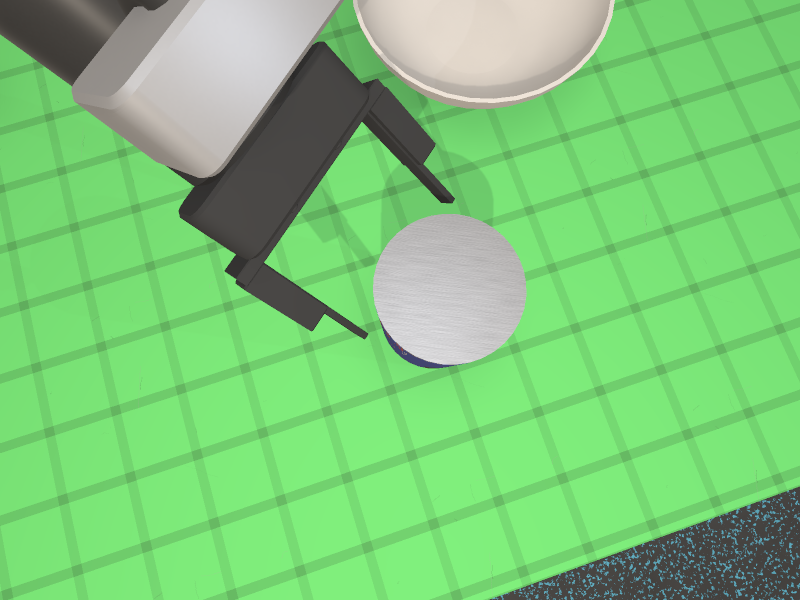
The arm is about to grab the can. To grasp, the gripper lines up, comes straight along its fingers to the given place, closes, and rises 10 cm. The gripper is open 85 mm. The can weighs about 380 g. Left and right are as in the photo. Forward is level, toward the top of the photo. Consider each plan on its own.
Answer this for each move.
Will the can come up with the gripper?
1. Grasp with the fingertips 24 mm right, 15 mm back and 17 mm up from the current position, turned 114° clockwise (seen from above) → Yes.
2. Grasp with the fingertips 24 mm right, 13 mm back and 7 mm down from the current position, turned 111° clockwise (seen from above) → Yes.
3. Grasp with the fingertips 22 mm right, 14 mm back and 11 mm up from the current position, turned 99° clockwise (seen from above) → Yes.
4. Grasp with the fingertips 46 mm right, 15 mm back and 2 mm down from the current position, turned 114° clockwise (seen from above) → No.
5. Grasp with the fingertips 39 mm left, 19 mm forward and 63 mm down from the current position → No.
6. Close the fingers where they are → No.
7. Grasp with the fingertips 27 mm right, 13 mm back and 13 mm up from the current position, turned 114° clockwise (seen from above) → Yes.
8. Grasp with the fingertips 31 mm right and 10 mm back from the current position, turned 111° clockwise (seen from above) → Yes.
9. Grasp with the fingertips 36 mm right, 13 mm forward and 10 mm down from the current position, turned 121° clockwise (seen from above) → No.
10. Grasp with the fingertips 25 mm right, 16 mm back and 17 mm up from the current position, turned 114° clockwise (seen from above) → Yes.
